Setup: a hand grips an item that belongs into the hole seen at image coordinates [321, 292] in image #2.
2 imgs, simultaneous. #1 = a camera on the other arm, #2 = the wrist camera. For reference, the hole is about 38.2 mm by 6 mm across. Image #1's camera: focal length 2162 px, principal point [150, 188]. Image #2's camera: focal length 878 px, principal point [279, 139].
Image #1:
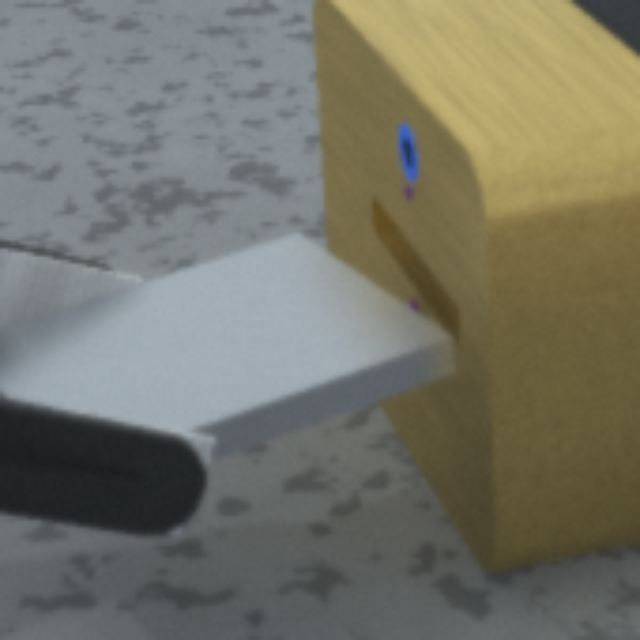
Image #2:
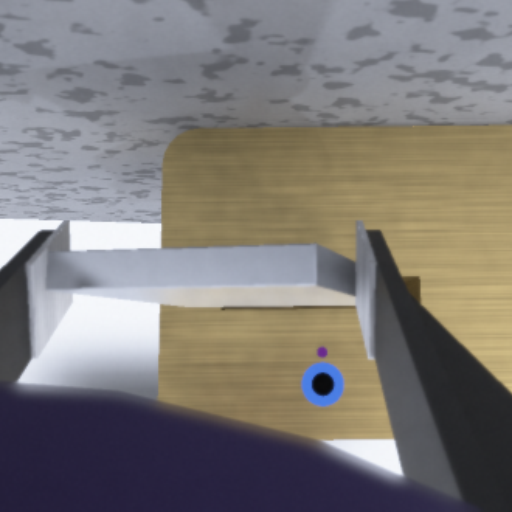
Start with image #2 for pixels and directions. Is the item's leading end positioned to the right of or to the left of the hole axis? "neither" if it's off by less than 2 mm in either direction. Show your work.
Leading end at [283, 291], hole at [321, 292]
Gap along the axis ≈ 7.7 mm
Pushed straight in, it lands at [283, 293]
Its miss has a component of 37.5 px to the left
Scale that way ≈ 5.22 px/mm
Offset = 37.5 / 5.22 = 7.2 mm
Answer: Left
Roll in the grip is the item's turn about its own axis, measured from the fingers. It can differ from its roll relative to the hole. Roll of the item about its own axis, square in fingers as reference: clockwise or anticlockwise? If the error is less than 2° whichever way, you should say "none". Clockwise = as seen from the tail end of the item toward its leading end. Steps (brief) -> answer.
Across its leading end, its midline runs from [283, 306] to [283, 277]
Square in the fingers, that would run from [283, 306] to [283, 277]
So it's rolled about 0°
Answer: none
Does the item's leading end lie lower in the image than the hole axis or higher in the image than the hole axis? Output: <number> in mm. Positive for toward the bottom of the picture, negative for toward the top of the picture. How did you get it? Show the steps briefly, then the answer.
Leading end at [283, 291], hole at [321, 292]
Gap along the axis ≈ 7.7 mm
Pushed straight in, it lands at [283, 293]
Its miss has a component of 1.0 px toward the bottom of the picture
Scale that way ≈ 5.3 px/mm
Offset = 1.0 / 5.3 = 0.2 mm
Answer: 0.2
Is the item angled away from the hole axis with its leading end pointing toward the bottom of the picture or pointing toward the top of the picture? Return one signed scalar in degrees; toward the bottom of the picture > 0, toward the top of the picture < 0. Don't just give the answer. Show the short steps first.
Leading end at [283, 291]
50 mm back along its center line: [179, 268]
If it were straight, that would be at [285, 272]
The difference has a component of 4.6 px toward the top of the picture
At about 7.86 px/mm, that's 4.6 / 7.86 = 0.6 mm
Its tail end leans asin(0.6 / 50) = 1° that way, so its leading end points toward the bottom of the picture
Answer: 1
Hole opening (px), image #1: [413, 267]
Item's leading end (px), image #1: [373, 298]
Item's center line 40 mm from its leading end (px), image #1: [102, 392]
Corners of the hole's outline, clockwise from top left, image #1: [371, 193], [458, 308], [460, 350], [373, 231]
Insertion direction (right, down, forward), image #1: [0.98, -0.16, 0.14]
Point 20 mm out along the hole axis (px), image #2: [326, 287]
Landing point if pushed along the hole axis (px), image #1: [430, 289]
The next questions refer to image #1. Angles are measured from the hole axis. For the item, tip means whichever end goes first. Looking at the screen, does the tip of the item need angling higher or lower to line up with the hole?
Lower
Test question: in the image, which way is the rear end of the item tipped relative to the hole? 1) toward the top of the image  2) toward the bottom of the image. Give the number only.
2
